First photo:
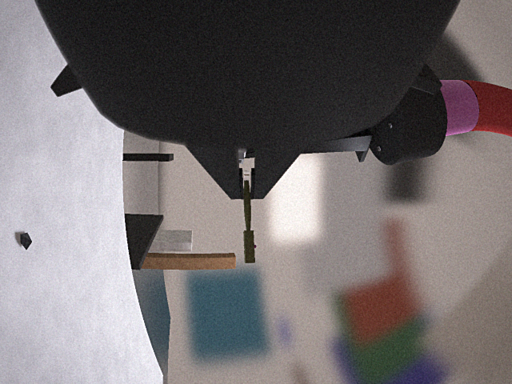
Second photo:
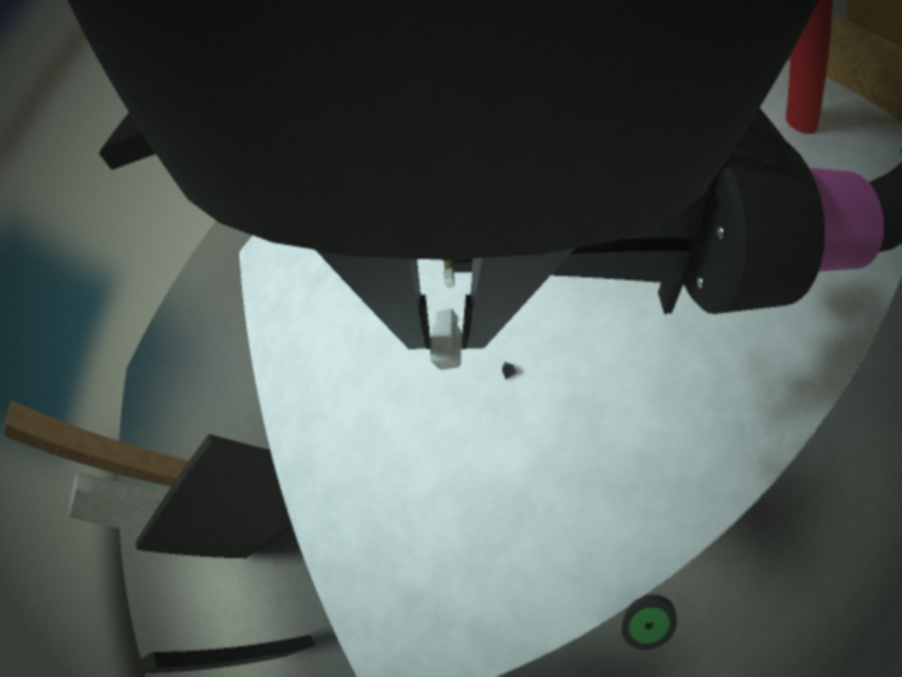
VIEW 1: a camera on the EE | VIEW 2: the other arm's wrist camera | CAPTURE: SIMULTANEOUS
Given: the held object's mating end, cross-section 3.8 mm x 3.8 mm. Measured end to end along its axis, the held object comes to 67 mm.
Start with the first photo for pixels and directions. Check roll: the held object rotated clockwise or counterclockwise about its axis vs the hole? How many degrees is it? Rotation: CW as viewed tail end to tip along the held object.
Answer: Unclear from this view: somewhere between 24.0° clockwise and 25.0° counterclockwise. I'd look again from closer, or from another side.
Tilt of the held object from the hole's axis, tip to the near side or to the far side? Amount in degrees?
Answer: 2.8° to the near side
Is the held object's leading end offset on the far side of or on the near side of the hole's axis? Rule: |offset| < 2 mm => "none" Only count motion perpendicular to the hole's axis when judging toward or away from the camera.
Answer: Near side
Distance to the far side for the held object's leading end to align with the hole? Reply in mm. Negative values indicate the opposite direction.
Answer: 3
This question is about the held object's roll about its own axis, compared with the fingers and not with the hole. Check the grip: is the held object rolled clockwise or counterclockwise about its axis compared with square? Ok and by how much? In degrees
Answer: Hard to tell from this view: somewhere between 37.0° clockwise and 11.0° counterclockwise. I'd look again from closer, or from another side.
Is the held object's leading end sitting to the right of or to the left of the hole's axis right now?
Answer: Right
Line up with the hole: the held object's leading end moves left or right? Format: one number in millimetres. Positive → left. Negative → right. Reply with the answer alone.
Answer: 6
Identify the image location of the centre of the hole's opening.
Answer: (238, 161)
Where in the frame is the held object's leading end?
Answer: (246, 171)
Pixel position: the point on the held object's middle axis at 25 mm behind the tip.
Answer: (247, 203)
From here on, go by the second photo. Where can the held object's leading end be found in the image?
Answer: (449, 286)
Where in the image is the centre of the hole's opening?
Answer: (447, 314)
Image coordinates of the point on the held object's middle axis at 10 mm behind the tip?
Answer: (449, 268)
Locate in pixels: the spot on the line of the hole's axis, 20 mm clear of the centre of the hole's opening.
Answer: (448, 277)
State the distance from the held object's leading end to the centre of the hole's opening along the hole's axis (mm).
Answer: 11
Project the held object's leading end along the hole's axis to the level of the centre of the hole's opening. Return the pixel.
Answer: (448, 306)
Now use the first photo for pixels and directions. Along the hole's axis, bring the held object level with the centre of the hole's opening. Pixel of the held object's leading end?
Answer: (246, 159)
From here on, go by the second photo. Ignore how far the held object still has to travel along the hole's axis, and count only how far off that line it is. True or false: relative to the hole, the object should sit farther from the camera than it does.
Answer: True
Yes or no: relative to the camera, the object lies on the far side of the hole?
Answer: No
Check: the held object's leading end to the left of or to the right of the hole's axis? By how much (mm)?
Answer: 1 mm right
